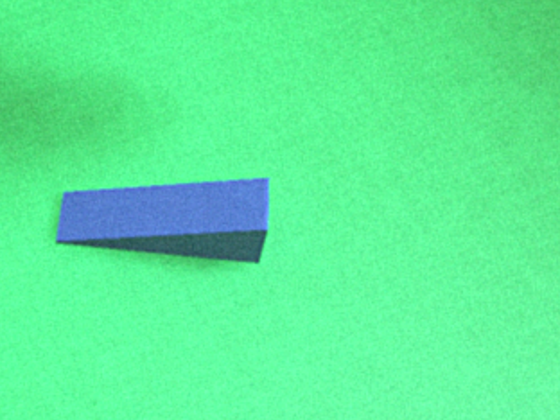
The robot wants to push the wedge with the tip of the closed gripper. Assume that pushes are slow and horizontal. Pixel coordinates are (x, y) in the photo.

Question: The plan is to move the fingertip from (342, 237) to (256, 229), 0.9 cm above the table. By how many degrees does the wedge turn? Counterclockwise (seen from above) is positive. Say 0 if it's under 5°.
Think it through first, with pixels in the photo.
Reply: In the photo, it goes mostly left.
The center of mass is at (189, 219).
The push's line passes through the center of mass.
Pushing left, through the center of mass, slides it with almost no turn.
Answer: 0
